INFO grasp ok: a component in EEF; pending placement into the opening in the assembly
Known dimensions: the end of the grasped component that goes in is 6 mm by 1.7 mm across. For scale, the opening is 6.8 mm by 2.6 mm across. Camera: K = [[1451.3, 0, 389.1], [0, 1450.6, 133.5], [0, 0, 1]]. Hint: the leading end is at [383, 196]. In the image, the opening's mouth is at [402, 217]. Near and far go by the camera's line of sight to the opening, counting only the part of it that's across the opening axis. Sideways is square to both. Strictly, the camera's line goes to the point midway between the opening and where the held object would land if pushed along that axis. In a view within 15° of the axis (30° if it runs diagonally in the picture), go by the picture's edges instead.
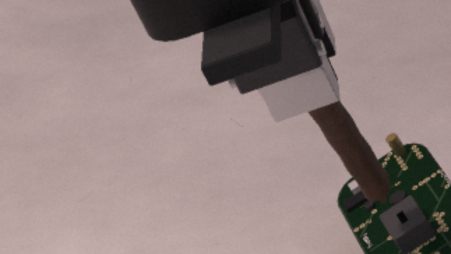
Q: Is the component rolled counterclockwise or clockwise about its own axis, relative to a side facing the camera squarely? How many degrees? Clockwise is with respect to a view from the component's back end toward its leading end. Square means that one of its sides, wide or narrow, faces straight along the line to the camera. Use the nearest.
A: Can't tell exactly from this view: somewhere between 46° clockwise and 14° clockwise. A closer look or another angle would help.
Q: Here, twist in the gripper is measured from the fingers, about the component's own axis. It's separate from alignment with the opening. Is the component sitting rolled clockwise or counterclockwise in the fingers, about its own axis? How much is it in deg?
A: Hard to tell from this view: somewhere between 29° clockwise and 3° counterclockwise. I'd look again from closer, or from another side.
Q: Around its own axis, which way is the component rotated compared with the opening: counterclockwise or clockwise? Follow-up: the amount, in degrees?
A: Can't tell exactly from this view: somewhere between 24° clockwise and 8° counterclockwise. A closer look or another angle would help.
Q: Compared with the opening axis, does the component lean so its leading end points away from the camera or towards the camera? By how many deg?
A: Away, 18°
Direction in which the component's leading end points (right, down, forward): [0.34, 0.55, 0.76]
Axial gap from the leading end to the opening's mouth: 0.0105 m
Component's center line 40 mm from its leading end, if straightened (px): [322, 106]
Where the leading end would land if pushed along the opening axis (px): [398, 218]
